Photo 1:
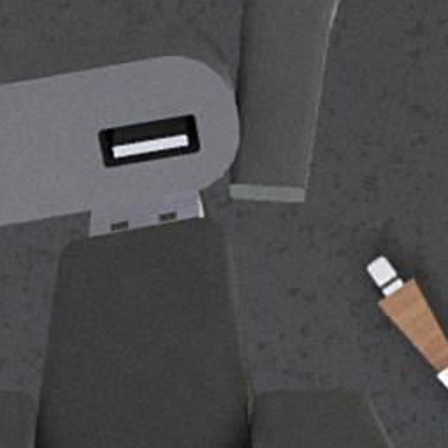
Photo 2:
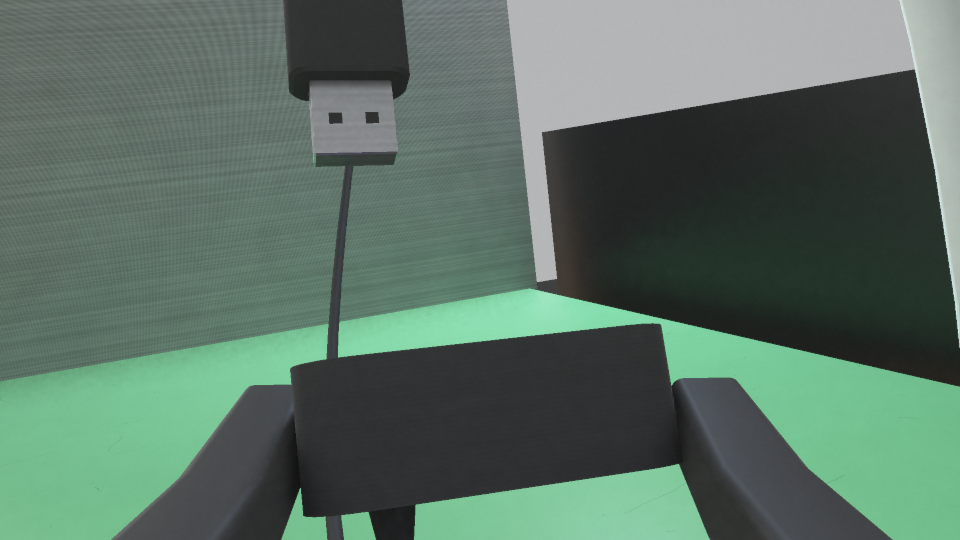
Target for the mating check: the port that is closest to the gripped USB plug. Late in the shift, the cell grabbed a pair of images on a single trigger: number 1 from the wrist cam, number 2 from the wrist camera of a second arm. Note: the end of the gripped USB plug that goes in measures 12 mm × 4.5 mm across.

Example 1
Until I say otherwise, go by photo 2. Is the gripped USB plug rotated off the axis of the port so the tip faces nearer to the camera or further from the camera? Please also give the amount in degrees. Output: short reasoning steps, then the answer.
Tip at [355, 160]
20 mm back along its center line: [345, 39]
If it were straight, that would be at [342, 32]
The difference has a component of 6.1 px further from the camera
At about 3.0 px/mm, that's 6.1 / 3.0 = 2.0 mm
Its back end leans asin(2.0 / 20) = 6° that way, so its tip points nearer to the camera
Answer: nearer, 6 degrees
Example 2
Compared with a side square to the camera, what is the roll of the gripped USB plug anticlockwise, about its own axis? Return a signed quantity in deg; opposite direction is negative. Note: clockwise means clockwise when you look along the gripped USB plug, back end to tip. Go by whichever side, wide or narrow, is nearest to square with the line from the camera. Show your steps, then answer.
Across its tip, its midline runs from [314, 161] to [396, 159]
Square to the camera, that would run from [314, 163] to [397, 157]
So it's rolled about 6° anticlockwise
Answer: 6
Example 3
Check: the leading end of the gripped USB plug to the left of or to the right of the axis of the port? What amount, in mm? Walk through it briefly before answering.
Tip at [355, 160], port at [376, 359]
Gap along the axis ≈ 29.2 mm
Pushed straight in, it lands at [377, 359]
Its miss has a component of 1.4 px to the right
Scale that way ≈ 7.21 px/mm
Offset = 1.4 / 7.21 = 0.2 mm
Answer: right, 0.2 mm
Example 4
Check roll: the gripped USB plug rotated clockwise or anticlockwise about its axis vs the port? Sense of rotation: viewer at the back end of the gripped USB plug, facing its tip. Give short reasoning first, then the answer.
Across its tip, its midline runs from [314, 161] to [396, 159]
Matched to the port, that would run from [314, 161] to [397, 158]
So it's rolled about 2° anticlockwise
Answer: anticlockwise
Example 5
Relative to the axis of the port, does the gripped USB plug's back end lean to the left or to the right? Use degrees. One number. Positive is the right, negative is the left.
1
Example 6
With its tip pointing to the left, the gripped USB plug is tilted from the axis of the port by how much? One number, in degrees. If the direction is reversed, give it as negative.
1
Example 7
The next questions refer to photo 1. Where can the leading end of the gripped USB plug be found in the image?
[148, 217]
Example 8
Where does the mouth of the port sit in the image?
[149, 141]
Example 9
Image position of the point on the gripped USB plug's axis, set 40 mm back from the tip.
[144, 417]
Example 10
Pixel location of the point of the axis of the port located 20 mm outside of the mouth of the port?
[149, 191]
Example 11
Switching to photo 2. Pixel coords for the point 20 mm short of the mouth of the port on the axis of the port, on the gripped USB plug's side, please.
[361, 221]
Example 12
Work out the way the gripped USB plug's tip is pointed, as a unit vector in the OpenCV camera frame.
[0.12, 0.96, -0.27]
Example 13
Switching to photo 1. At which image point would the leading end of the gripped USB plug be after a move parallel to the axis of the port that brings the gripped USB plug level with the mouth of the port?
[147, 140]
